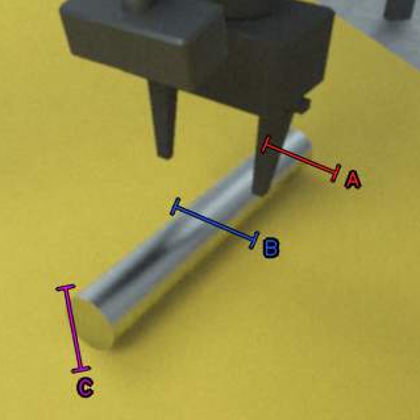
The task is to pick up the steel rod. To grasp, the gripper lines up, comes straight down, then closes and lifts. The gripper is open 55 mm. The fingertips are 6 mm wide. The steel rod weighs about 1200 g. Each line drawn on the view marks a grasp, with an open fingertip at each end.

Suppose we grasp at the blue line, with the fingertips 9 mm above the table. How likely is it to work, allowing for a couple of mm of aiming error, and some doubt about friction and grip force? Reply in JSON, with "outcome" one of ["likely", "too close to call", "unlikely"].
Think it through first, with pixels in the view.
Open fingertips: (175, 206) and (254, 240)
Way in: clear.
The fingers overlap it by 21 mm from their tips.
Width at the pads: 29 mm
Once gripped, the pads press on it head-on.
Weight: about 1200 g
Center of mass: (209, 220), 6 mm horizontally from the middle of where it's gripped
The pads can hold that.
Answer: {"outcome": "likely"}
